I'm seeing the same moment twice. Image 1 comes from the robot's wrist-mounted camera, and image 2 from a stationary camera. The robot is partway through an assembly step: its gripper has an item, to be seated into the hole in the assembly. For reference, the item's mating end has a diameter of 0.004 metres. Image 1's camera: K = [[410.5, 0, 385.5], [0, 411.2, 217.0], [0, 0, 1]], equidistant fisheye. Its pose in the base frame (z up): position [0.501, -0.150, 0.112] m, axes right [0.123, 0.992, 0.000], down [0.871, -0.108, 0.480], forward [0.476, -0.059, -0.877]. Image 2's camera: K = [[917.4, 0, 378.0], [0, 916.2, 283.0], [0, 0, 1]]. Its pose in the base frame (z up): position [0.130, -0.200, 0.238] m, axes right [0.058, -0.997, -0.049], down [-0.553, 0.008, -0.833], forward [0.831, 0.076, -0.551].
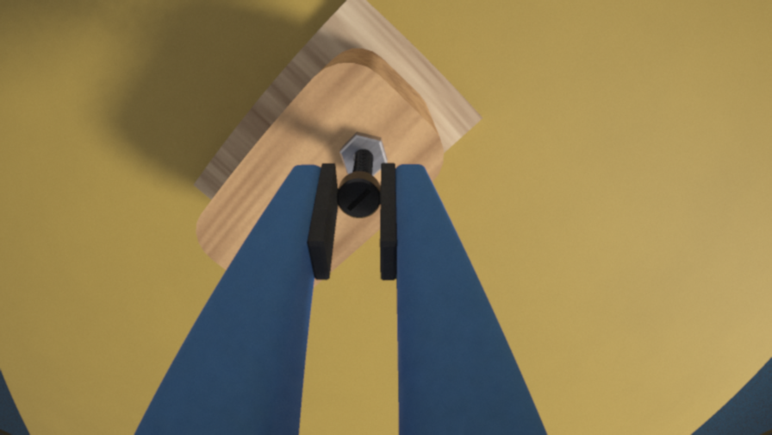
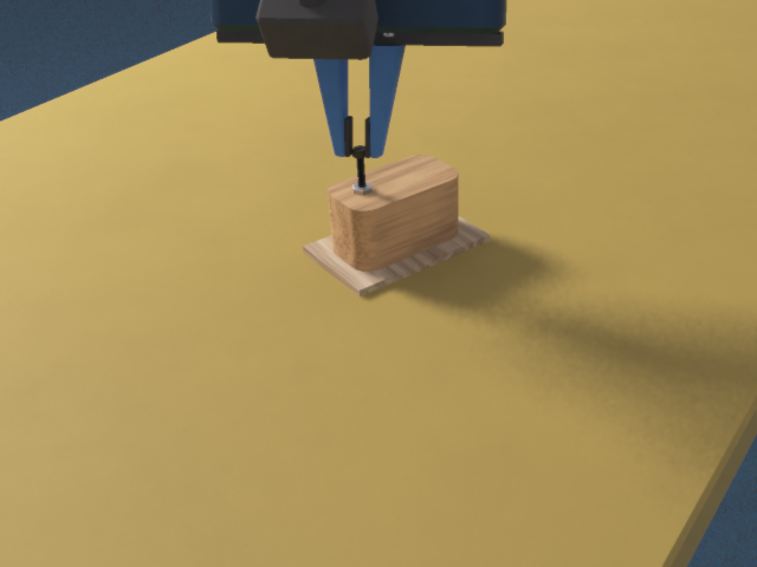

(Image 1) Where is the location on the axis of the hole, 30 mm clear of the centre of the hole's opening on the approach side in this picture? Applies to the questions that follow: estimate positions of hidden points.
(353, 229)

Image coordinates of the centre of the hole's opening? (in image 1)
(363, 158)

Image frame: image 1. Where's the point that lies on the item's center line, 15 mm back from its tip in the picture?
(360, 187)

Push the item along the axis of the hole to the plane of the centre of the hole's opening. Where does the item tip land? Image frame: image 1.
(364, 158)

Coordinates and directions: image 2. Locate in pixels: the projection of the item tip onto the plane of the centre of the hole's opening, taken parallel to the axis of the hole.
(362, 185)

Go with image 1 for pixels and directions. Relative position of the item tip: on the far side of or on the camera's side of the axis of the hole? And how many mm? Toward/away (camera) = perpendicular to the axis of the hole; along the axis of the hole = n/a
0 mm

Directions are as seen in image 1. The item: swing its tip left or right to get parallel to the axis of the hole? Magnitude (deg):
0 degrees

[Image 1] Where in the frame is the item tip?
(364, 158)

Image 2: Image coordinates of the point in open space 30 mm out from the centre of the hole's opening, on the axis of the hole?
(358, 129)

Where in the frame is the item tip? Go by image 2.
(362, 185)

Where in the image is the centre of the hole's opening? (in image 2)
(362, 185)

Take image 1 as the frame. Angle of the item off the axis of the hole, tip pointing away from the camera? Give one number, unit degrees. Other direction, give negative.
0
